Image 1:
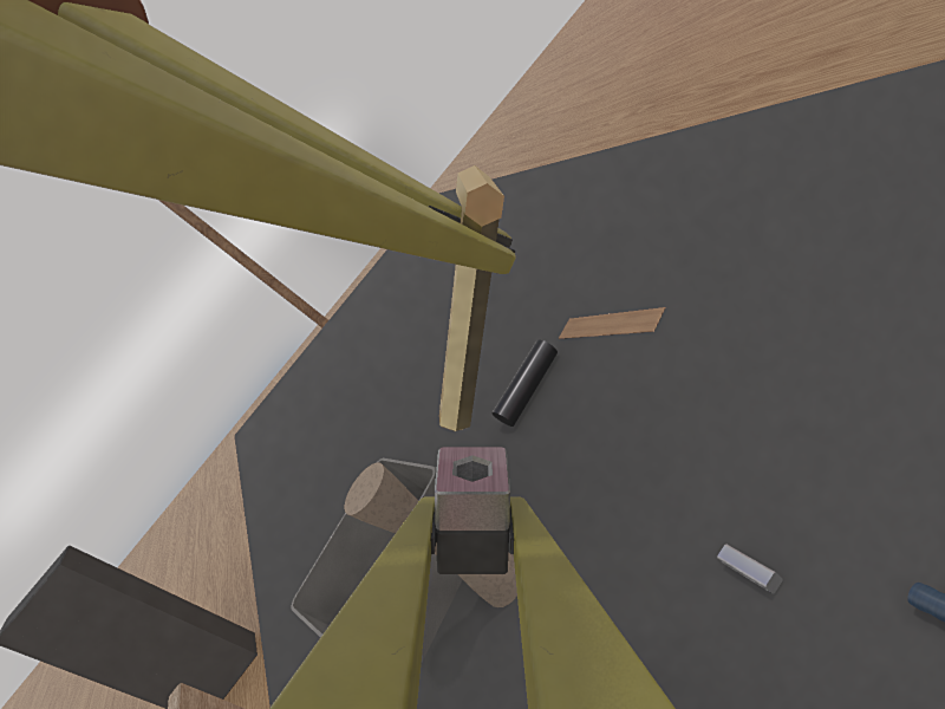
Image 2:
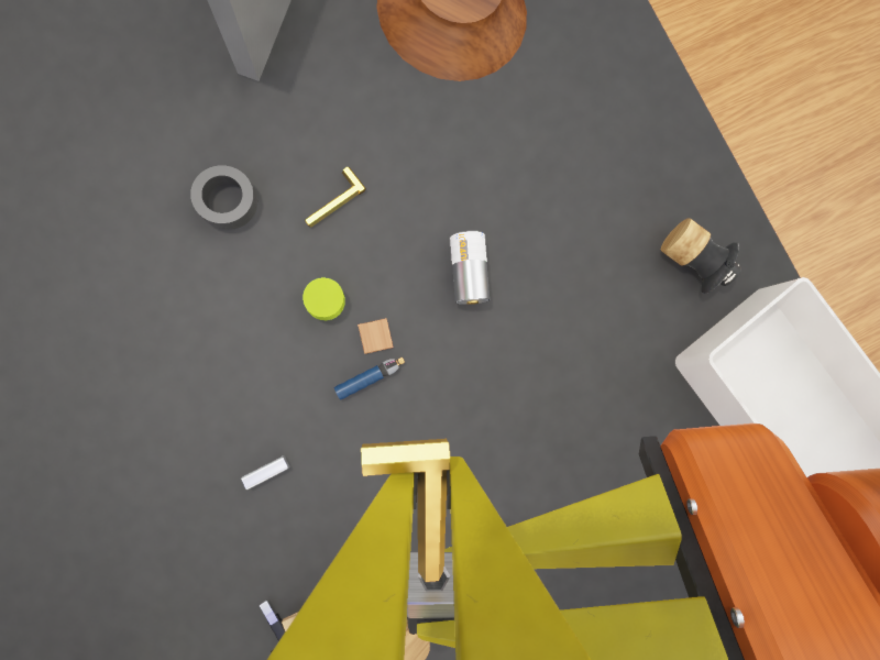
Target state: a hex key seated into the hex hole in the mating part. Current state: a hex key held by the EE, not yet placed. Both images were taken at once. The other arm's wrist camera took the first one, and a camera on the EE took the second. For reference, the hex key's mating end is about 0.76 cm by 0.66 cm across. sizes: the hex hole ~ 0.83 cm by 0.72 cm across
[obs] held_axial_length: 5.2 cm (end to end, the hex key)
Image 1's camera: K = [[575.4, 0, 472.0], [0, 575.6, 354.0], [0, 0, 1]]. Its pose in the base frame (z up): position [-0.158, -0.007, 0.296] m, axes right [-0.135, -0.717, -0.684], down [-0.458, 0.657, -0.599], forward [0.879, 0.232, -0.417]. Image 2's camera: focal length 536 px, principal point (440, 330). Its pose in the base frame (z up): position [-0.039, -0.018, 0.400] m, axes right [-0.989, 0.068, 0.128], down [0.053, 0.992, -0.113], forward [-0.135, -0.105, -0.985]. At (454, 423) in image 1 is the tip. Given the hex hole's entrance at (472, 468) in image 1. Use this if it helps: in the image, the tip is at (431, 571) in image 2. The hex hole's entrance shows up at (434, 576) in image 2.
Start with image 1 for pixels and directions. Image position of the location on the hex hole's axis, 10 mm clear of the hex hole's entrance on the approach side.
(472, 430)

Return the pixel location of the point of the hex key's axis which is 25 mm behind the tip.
(467, 317)

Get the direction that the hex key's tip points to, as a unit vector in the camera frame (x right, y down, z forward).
[-0.12, 0.89, 0.43]

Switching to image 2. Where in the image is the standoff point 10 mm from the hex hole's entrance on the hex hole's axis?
(433, 560)

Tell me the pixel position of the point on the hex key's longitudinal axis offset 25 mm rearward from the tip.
(431, 516)

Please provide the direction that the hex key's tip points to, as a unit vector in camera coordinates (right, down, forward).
[-0.02, 0.84, 0.55]

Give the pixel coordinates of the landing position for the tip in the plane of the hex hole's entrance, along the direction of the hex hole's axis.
(431, 589)

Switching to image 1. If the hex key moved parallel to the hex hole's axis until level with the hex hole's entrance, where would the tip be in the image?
(454, 466)

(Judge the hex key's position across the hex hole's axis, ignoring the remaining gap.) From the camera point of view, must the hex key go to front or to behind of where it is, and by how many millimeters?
To front, 0.7 mm

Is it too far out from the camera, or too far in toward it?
Too far out from the camera, 0.7 mm.

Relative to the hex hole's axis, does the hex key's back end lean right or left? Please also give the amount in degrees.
7° right

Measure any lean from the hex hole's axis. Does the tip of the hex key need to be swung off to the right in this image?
Yes.

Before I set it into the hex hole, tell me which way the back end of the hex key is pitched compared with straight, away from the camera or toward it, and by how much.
Toward the camera by 2°

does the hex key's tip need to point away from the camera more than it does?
no

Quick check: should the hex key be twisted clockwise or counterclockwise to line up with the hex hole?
clockwise

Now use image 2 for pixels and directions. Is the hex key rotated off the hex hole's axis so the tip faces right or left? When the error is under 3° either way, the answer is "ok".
ok

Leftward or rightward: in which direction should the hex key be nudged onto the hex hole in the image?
Rightward

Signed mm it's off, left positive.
0.9 mm
